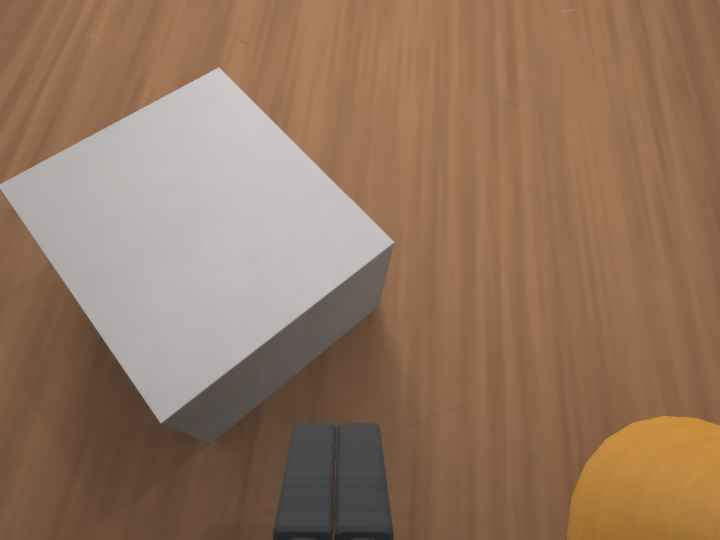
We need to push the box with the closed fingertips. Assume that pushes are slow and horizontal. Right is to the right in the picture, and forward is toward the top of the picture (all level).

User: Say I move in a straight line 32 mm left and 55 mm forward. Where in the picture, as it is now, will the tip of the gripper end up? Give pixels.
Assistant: [209, 235]

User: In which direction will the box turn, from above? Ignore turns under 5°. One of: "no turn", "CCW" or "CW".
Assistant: no turn

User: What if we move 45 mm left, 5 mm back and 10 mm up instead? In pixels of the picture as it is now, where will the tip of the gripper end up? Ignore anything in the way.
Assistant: [73, 507]
